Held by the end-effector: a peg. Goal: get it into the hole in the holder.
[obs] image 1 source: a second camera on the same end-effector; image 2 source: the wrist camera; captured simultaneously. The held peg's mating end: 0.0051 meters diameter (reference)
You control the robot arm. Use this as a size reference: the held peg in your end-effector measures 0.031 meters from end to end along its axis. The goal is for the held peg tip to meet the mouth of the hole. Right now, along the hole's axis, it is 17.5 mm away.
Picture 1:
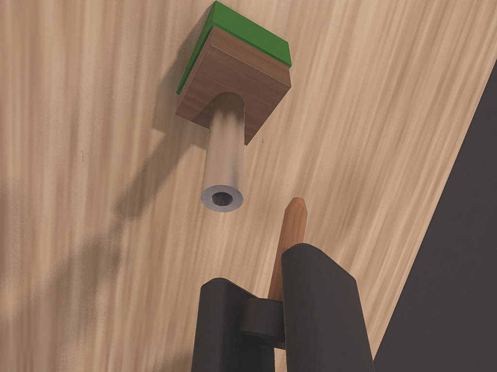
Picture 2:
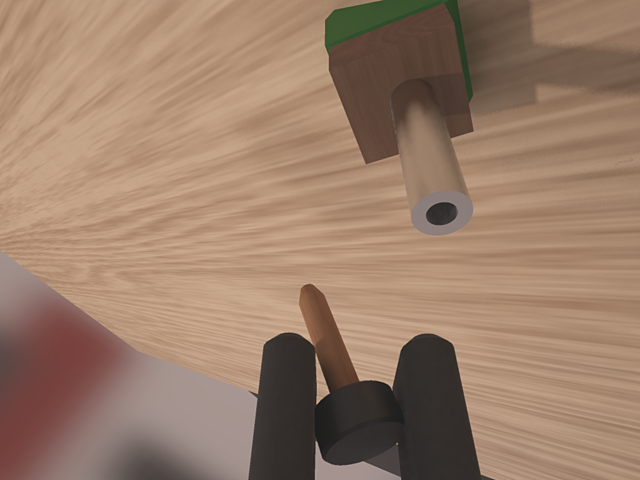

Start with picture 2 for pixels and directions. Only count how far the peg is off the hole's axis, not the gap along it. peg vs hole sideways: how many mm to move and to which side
28.1 mm, right
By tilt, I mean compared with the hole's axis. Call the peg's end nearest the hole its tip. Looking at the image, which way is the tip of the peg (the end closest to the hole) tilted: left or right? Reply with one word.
left
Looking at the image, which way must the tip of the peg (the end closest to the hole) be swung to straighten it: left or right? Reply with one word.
right
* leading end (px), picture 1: (298, 200)
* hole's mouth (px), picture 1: (222, 199)
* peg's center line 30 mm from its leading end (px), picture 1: (273, 339)
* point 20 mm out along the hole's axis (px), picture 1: (218, 256)
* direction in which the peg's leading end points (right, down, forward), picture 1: [0.23, -0.85, 0.48]
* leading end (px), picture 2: (307, 288)
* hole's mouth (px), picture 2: (441, 214)
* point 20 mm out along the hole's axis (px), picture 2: (460, 288)
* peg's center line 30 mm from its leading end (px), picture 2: (364, 439)
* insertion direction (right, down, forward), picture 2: [0.02, -0.71, 0.70]
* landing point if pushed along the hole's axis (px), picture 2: (310, 225)
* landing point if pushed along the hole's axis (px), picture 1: (292, 148)
